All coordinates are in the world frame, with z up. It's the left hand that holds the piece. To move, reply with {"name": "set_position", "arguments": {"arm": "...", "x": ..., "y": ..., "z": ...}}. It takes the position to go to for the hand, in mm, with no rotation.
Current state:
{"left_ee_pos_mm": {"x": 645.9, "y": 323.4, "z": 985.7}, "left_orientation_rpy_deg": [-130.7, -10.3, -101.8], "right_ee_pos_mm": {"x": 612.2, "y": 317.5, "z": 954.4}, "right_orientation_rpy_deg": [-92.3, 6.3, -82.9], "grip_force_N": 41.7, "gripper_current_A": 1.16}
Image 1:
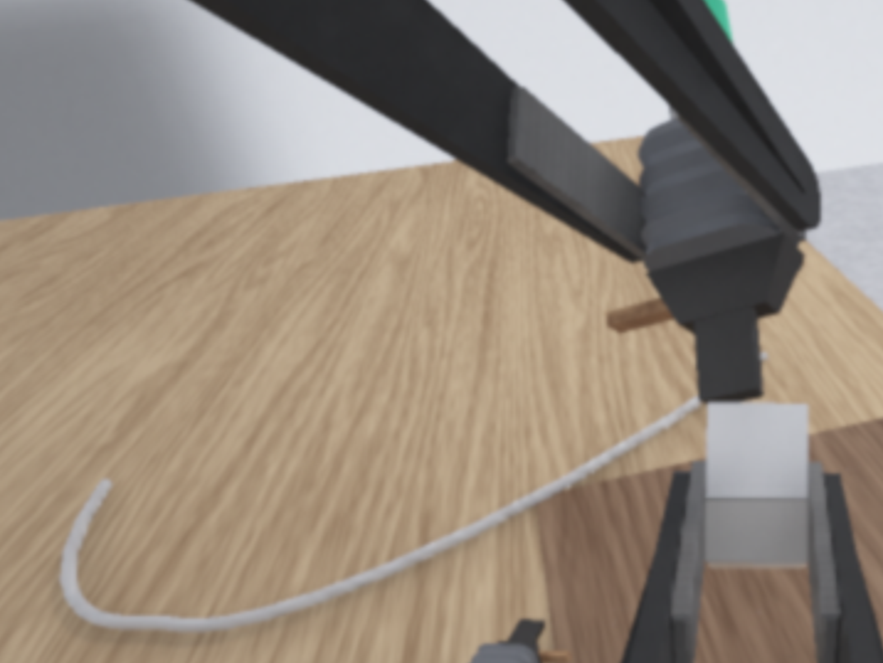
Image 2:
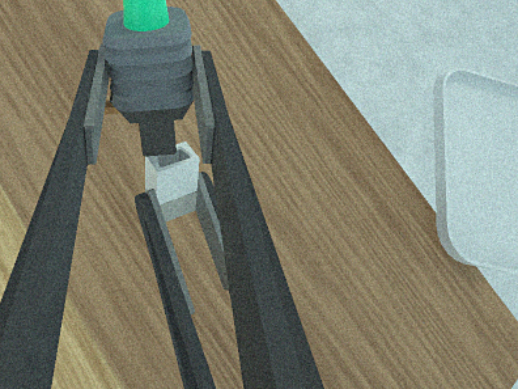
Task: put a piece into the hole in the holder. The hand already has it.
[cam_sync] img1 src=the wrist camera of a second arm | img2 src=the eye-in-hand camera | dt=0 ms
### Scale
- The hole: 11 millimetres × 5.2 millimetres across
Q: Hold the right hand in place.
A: {"name": "set_position", "arguments": {"arm": "right", "x": 612.2, "y": 317.5, "z": 954.4}}

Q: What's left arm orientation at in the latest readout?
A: [-130.7, -10.3, -101.8]
